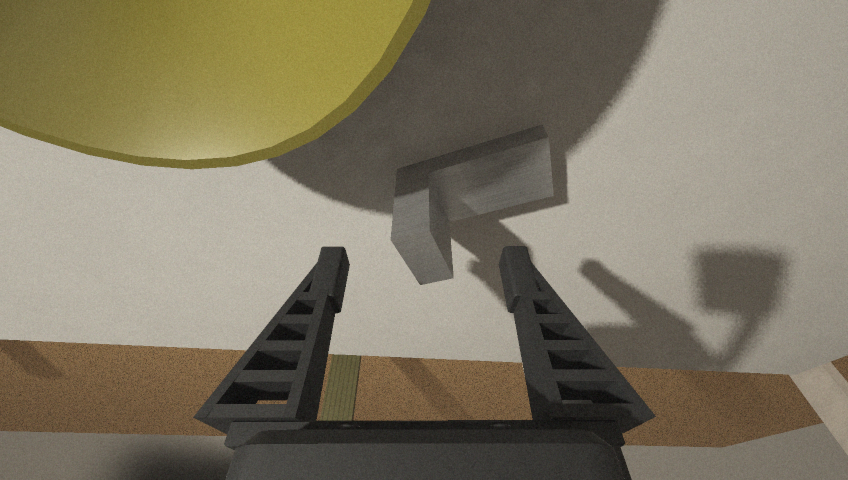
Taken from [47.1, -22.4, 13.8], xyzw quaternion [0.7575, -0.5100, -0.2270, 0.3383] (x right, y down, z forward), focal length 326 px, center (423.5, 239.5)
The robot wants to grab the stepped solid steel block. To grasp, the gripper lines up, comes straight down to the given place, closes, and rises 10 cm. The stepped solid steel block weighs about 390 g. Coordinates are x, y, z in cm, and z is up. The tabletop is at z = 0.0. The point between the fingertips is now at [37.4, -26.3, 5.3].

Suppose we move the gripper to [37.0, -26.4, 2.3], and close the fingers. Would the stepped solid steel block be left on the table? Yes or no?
No

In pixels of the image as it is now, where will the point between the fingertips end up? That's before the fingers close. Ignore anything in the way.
[422, 213]

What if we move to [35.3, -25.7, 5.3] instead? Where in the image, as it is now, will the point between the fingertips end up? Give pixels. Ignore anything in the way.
[393, 280]

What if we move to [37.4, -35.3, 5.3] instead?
[593, 299]

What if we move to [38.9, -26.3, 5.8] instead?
[439, 244]

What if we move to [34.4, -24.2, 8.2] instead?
[347, 344]
